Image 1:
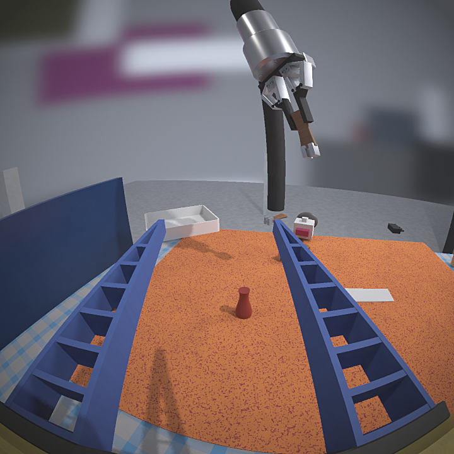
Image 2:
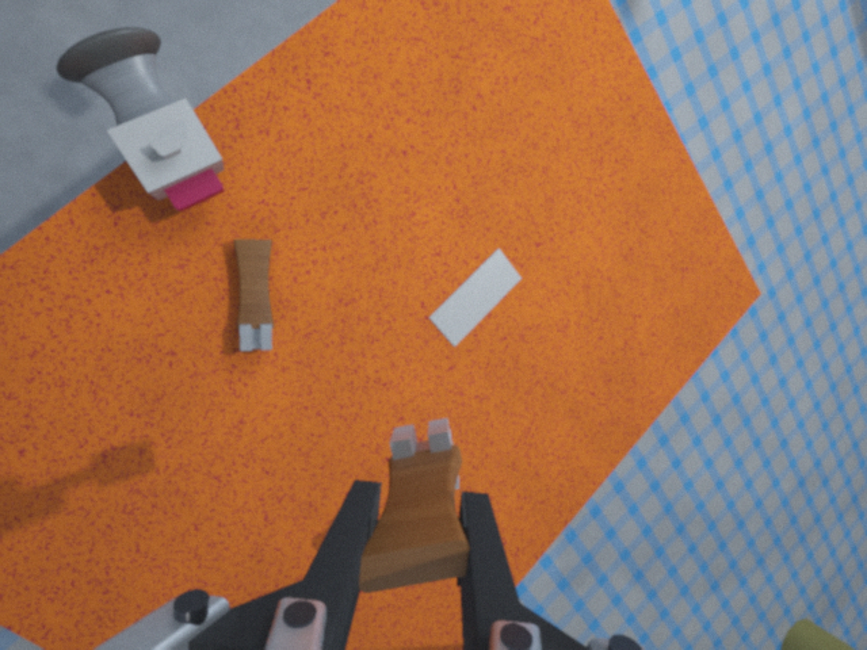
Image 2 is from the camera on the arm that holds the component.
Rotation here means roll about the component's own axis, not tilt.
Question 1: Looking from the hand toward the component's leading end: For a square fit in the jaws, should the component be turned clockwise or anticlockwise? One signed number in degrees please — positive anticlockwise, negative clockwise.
-17

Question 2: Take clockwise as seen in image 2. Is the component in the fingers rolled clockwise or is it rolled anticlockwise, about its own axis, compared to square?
Anticlockwise

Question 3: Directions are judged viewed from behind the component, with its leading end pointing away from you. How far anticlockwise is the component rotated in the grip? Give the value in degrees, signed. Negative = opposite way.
+17

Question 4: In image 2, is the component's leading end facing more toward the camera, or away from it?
Away

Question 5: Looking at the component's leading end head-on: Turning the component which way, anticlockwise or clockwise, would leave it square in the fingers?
Anticlockwise
